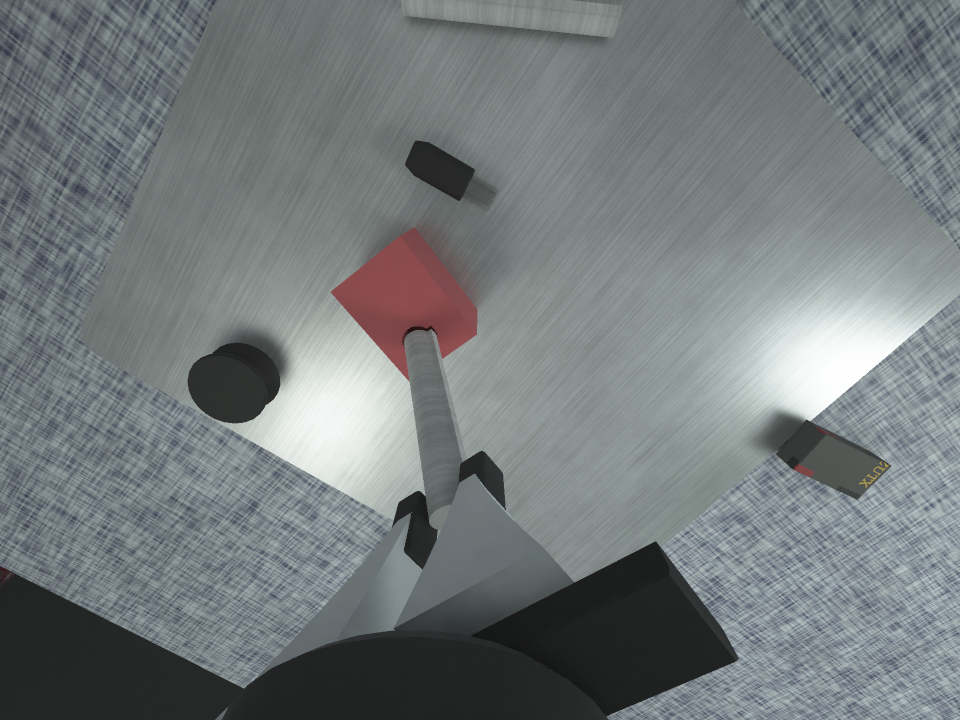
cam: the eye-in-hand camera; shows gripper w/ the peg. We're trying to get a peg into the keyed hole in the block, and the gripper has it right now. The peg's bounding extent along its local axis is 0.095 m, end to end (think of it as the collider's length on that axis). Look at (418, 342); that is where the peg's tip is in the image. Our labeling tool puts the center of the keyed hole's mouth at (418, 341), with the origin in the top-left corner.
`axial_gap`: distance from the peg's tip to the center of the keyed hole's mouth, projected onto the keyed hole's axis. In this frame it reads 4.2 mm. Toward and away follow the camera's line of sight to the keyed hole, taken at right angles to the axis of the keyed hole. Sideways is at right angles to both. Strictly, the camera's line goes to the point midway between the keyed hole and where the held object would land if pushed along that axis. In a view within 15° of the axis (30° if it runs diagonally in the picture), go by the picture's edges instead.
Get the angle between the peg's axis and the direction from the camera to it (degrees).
35.2°

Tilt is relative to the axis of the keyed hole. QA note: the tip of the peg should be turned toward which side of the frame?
Right

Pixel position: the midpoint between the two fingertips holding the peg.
(449, 488)

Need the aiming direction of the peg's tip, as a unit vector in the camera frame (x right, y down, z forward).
[-0.22, -0.60, 0.77]

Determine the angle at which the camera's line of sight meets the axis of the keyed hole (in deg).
21.0°

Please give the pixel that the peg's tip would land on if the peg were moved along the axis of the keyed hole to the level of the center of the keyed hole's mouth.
(419, 339)

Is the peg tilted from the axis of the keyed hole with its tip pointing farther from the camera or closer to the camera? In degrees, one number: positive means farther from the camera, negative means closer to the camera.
-9.7

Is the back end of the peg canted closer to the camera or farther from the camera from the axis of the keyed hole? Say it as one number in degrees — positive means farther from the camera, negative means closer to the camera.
9.7
